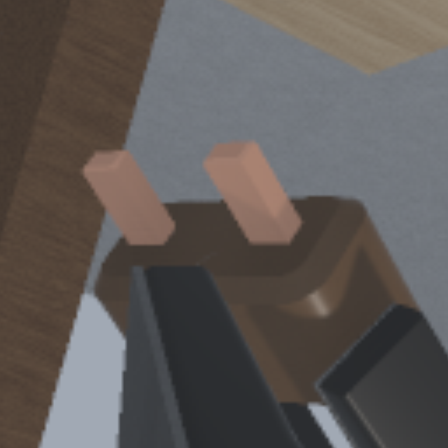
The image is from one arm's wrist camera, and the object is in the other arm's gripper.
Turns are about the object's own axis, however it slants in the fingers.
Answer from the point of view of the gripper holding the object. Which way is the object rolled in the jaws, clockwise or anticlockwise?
clockwise

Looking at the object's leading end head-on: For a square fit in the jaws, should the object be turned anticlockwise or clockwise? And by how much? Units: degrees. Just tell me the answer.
19 degrees clockwise

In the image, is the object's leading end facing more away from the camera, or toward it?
toward

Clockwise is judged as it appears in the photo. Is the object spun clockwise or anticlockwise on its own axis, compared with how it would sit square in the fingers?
anticlockwise
